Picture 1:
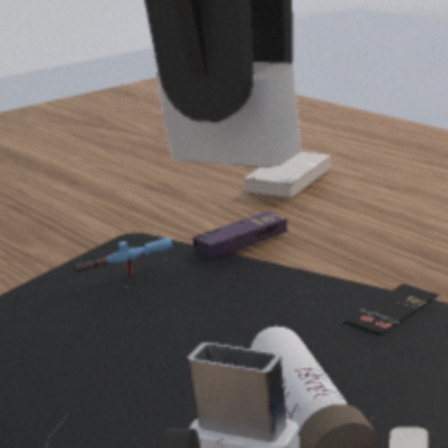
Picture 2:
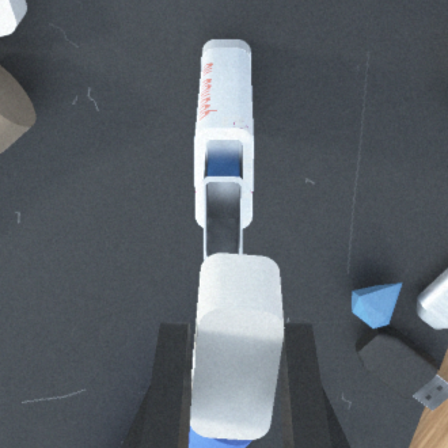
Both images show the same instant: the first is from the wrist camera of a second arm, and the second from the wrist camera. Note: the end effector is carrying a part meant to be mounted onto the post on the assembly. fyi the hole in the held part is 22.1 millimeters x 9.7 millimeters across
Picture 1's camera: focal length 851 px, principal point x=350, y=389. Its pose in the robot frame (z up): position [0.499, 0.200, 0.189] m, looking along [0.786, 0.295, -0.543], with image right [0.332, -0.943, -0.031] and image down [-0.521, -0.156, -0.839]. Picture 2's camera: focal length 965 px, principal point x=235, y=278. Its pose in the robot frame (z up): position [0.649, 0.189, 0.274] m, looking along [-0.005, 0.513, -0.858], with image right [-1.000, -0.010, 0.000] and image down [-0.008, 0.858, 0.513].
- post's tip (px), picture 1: x=234, y=356
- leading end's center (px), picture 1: x=236, y=154
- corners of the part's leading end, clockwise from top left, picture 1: x=164, y=160, x=199, y=140, x=307, y=148, x=276, y=169
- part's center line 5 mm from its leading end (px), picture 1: x=232, y=128
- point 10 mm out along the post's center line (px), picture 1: x=229, y=318
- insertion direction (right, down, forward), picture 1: [0.03, 0.84, 0.54]
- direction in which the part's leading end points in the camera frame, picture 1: [0.07, 0.84, 0.54]
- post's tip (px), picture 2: x=223, y=220
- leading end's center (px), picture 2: x=235, y=317
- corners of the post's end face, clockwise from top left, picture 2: x=203, y=176, x=243, y=176, x=242, y=263, x=203, y=262
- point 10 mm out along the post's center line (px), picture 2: x=222, y=243
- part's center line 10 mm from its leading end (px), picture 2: x=235, y=353
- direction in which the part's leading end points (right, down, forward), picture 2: [-0.01, -0.54, 0.84]
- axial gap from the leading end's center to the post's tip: 49.3 mm
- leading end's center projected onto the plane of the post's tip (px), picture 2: x=235, y=190
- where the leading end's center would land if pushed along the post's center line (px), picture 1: x=258, y=366

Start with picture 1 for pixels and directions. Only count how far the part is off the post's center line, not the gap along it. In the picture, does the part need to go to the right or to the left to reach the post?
It needs to go to the left.

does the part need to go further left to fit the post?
yes

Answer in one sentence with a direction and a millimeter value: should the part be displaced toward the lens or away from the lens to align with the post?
It should be displaced 5.7 mm away from the lens.

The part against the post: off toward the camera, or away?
toward the camera

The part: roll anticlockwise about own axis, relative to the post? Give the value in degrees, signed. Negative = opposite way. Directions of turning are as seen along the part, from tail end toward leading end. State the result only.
-5

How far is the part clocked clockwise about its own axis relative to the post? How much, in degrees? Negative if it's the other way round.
5

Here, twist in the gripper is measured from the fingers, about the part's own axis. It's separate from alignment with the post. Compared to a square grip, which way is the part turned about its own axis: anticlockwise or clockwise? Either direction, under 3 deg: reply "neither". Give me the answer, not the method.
clockwise

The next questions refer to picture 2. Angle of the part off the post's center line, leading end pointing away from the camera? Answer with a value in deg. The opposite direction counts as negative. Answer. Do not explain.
-2

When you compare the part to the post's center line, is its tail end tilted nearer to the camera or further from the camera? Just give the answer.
further
